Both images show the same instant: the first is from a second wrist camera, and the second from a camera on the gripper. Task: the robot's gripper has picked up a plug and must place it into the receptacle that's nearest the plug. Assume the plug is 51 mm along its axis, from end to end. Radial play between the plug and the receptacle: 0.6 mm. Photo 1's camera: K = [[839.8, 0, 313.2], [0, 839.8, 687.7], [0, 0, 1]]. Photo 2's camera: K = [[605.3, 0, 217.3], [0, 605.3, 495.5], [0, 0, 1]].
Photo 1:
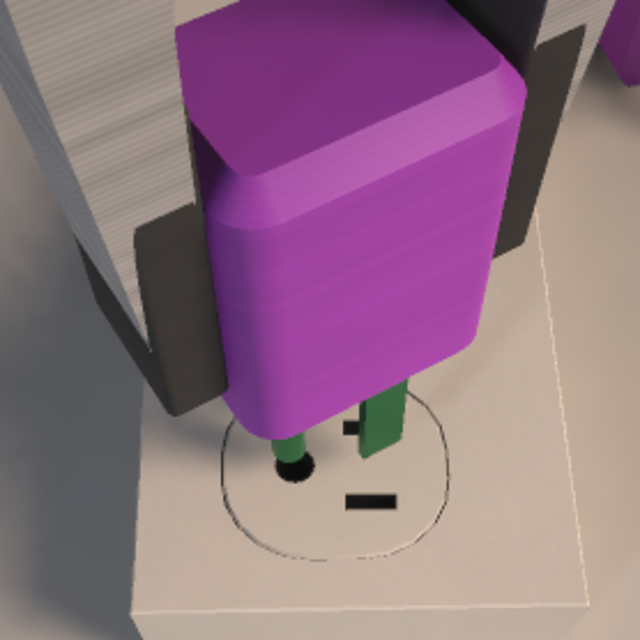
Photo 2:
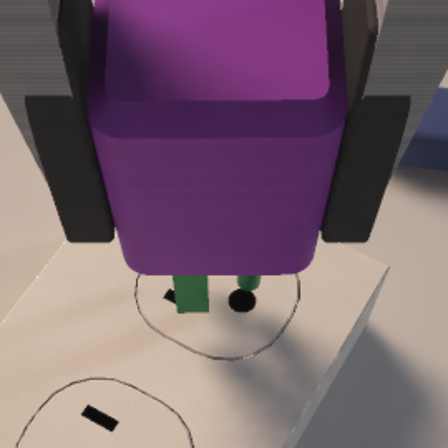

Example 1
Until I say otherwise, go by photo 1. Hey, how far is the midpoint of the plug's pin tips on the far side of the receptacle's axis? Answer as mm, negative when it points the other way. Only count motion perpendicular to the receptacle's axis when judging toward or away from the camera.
2
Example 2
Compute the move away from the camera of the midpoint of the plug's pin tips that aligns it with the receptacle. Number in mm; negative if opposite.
-2
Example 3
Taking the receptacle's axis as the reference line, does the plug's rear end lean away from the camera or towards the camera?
Away
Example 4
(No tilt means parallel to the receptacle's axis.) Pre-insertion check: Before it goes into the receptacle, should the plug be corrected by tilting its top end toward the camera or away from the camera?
Its top end should be tilted 2° toward the camera.
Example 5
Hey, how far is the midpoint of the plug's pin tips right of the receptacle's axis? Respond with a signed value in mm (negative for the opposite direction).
-2
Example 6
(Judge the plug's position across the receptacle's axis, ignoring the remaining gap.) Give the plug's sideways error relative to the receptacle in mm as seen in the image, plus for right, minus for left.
-2 mm
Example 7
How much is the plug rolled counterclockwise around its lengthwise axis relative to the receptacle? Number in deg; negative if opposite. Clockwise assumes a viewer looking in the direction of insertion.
30
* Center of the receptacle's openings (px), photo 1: [334, 464]
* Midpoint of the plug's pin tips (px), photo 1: [324, 432]
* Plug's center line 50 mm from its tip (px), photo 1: [318, 60]
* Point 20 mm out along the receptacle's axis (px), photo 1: [337, 372]
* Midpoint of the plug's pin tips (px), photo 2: [219, 282]
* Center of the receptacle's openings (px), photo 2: [217, 288]
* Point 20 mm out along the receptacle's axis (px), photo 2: [217, 219]
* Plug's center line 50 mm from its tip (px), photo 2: [216, 37]
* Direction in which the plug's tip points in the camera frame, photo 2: [0.01, 0.25, 0.97]
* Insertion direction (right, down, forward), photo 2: [0.00, 0.29, 0.96]
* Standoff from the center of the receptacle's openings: 5 mm
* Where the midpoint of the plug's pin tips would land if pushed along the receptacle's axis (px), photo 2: [219, 298]
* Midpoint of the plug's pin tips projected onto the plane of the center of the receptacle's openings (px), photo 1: [324, 453]
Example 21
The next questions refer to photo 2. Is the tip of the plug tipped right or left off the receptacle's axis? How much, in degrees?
0 degrees
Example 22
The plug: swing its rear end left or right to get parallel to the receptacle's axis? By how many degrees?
0 degrees
